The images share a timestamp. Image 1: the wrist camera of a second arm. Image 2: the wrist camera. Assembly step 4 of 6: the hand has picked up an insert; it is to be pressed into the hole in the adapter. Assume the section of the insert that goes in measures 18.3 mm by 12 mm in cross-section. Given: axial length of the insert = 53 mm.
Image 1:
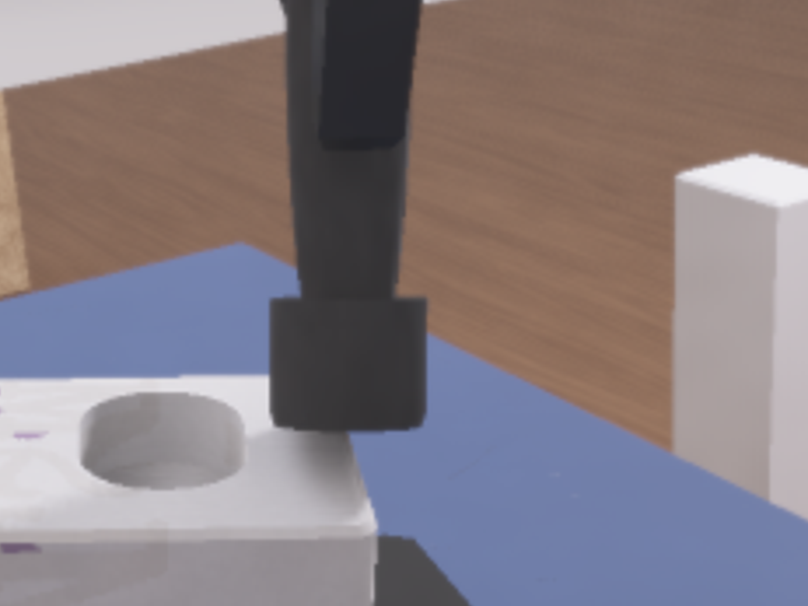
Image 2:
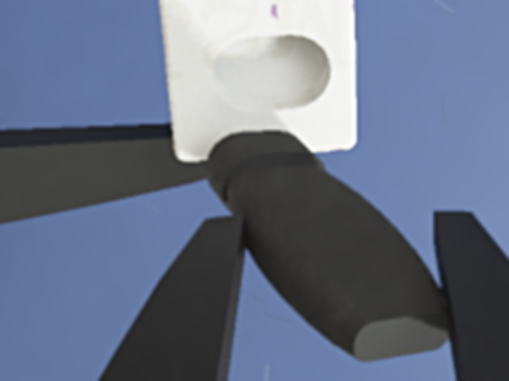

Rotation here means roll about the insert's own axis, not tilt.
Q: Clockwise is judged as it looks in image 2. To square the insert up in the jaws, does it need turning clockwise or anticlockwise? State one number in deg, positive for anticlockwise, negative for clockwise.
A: 10
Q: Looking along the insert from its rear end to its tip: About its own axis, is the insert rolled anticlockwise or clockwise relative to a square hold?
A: Clockwise
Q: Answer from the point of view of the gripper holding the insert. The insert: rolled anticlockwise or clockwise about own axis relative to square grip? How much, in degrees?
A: 10° clockwise
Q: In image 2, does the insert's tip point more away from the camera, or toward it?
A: Away
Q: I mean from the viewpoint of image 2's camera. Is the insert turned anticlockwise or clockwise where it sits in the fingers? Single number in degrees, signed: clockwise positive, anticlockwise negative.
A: 10
